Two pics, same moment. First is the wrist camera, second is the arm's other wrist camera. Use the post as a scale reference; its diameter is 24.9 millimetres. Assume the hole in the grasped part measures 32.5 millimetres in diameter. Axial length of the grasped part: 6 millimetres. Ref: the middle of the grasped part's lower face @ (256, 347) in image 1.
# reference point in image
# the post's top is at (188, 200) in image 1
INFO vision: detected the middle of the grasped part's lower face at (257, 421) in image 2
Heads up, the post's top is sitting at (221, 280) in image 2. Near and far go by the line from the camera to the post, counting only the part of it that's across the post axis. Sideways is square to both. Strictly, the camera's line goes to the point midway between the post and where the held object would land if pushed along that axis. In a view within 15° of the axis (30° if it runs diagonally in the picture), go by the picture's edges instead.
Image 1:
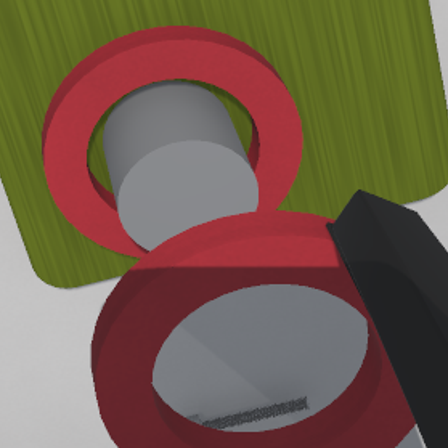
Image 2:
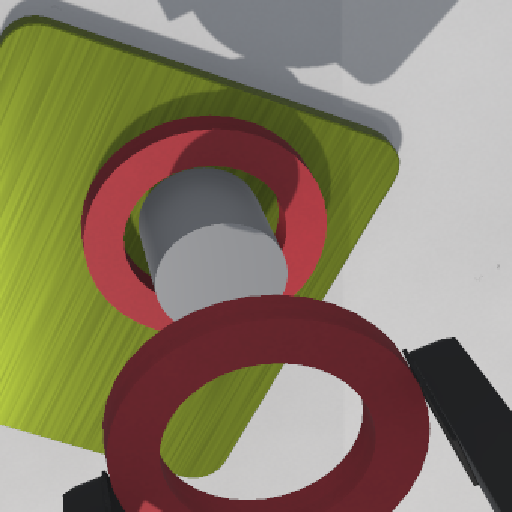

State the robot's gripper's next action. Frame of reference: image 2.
It's lined up and straight, so guide it straight on.
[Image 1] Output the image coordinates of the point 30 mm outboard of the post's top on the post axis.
(225, 314)
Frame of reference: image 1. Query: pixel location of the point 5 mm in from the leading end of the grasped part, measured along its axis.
(264, 372)
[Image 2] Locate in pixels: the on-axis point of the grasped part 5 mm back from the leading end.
(265, 444)
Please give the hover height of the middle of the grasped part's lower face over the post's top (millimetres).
38.7
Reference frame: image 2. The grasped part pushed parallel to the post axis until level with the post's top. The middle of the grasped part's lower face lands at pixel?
(206, 277)
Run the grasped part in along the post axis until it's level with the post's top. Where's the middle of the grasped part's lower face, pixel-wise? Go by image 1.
(202, 194)
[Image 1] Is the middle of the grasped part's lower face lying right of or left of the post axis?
right
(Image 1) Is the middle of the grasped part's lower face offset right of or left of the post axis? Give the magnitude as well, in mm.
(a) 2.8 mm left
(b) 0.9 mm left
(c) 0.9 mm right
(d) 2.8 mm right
d
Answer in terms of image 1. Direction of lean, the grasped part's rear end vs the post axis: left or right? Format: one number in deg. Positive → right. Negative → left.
0
